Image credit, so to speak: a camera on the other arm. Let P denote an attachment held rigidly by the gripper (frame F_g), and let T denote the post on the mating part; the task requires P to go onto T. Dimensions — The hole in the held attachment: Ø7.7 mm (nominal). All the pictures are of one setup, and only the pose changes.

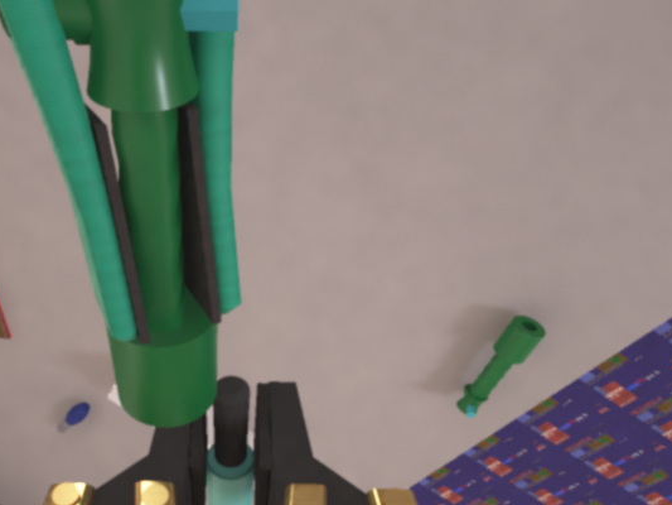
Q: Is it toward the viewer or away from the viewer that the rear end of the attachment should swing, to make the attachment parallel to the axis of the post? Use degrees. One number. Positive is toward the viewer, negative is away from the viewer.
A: 2
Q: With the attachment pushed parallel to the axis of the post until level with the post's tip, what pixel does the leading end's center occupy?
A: (170, 408)

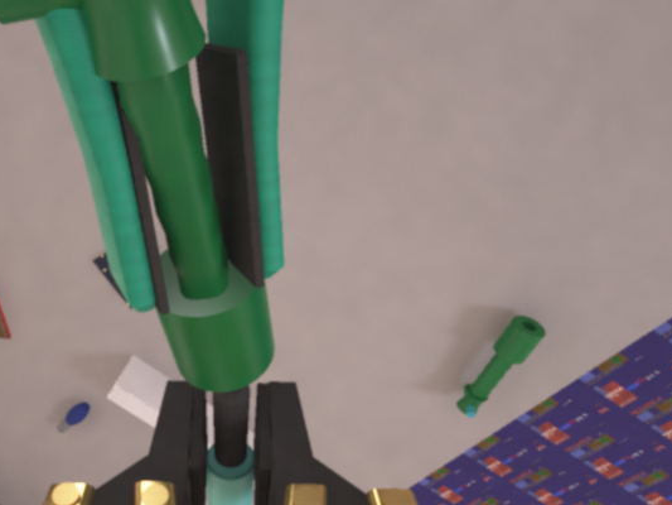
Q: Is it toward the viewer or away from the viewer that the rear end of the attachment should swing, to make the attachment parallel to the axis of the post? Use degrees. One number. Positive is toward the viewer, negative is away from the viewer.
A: -4
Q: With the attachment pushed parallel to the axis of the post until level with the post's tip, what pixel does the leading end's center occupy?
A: (225, 390)

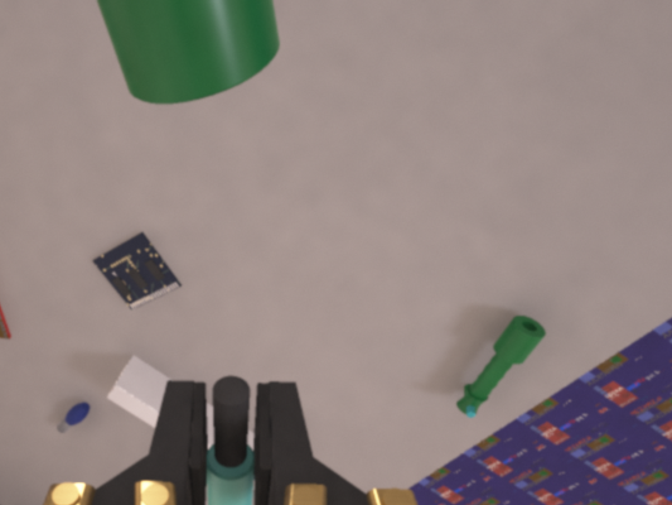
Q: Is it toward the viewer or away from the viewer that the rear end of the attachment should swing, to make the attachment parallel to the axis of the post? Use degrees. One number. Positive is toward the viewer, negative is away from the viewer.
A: 3
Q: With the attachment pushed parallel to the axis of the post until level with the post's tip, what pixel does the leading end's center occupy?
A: (212, 391)
